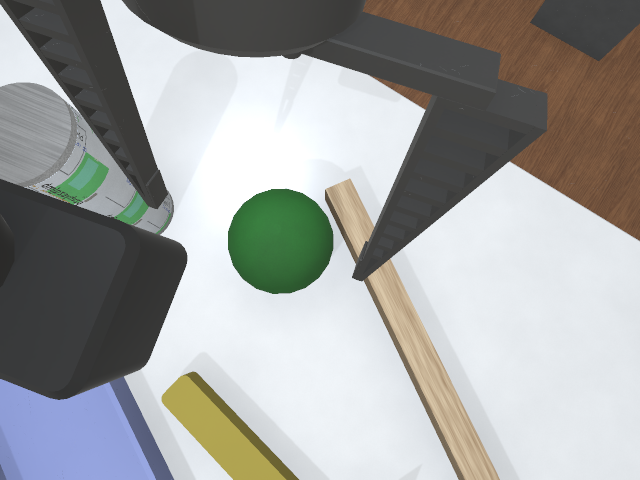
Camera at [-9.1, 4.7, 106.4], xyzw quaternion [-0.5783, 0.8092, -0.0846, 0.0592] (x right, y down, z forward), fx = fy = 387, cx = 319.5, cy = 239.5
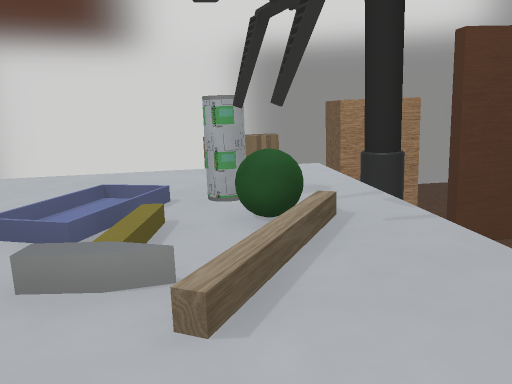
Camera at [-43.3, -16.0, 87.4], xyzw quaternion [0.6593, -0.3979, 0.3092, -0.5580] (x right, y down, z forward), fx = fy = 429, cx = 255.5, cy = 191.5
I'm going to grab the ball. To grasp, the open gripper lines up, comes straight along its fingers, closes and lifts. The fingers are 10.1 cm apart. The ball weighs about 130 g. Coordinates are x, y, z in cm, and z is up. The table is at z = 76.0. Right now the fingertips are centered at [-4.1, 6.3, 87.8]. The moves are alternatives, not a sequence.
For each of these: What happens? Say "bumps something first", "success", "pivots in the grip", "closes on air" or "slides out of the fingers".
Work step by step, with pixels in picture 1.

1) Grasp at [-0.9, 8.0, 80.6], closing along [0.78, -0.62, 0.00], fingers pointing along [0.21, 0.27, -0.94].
Open fingertips: [206, 292] and [262, 158]
Their height above the table: 4.6 cm
Way in: clear.
The fingers overlap it by 2.6 cm from their tips.
They meet a corner or a slope.
That's too steep for friction to hold.
Answer: slides out of the fingers

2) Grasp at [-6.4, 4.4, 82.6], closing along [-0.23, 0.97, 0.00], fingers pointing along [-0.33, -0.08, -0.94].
Open fingertips: [238, 323] and [377, 236]
Their height above the table: 6.6 cm
Way in: clear.
Between the pads: nothing. They close 0.6 cm to the side of it.
Answer: closes on air

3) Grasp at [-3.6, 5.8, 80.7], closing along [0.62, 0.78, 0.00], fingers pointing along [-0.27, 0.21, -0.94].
Open fingertips: [208, 224] and [348, 273]
Their height above the table: 4.7 cm
Way in: clear.
The fingers overlap it by 2.9 cm from their tips.
Width at the pads: 6.9 cm
Once gripped, the pads press on it about 10° from head-on.
Weight: about 130 g
Center of mass: [281, 241]
The pads can hold that.
Answer: success

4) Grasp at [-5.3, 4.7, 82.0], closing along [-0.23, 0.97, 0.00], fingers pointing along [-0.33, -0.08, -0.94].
Open fingertips: [231, 307] and [366, 223]
Their height above the table: 6.0 cm
Way in: clear.
The fingers overlap it by 1.2 cm from their tips.
They meet a corner or a slope.
That's too steep for friction to hold.
Answer: slides out of the fingers

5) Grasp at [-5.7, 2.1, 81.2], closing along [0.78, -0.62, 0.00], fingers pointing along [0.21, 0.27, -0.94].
Open fingertips: [313, 334] and [363, 191]
Their height above the table: 5.2 cm
Way in: clear.
Between the pads: nothing. They close 0.8 cm to the side of it.
Answer: closes on air

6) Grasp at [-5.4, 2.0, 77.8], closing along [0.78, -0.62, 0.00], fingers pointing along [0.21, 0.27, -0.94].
Open fingertips: [314, 327] and [358, 201]
Their height above the table: 1.8 cm
Way in: a finger hits the wooden bar at [359, 197].
Answer: bumps something first
